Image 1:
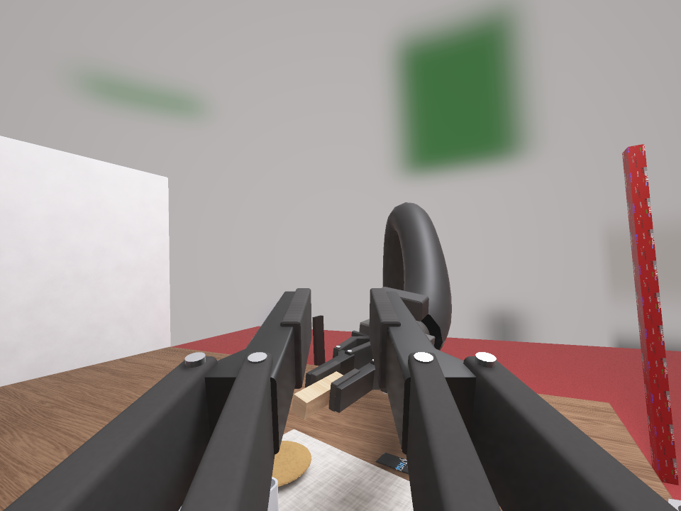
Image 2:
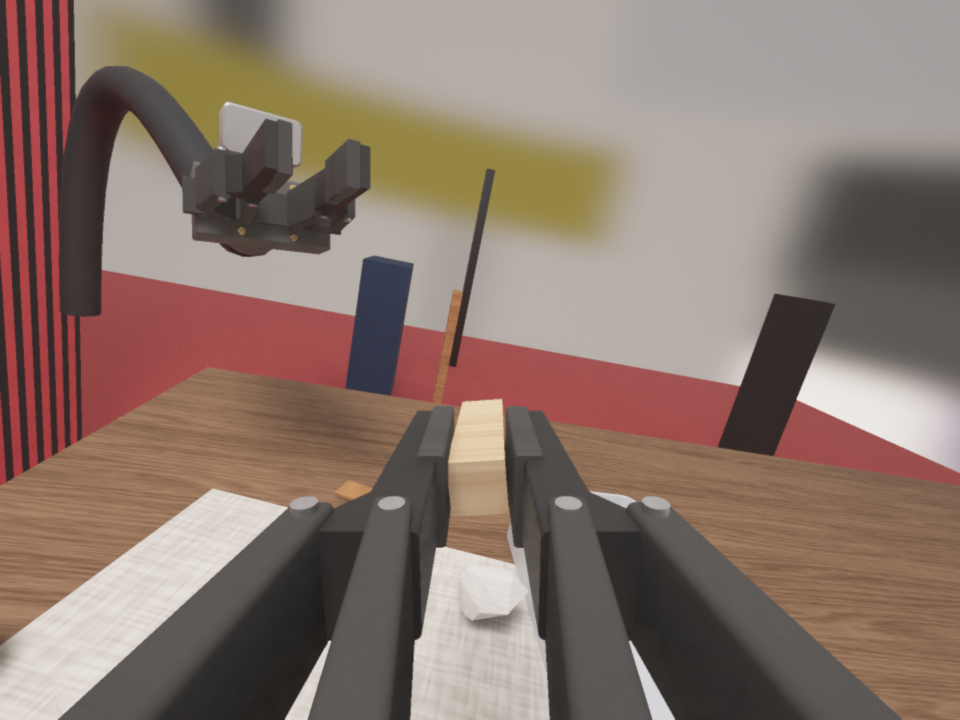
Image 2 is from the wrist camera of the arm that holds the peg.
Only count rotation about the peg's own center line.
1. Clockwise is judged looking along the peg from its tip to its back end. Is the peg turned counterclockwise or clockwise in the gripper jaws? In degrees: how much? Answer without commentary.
5° clockwise
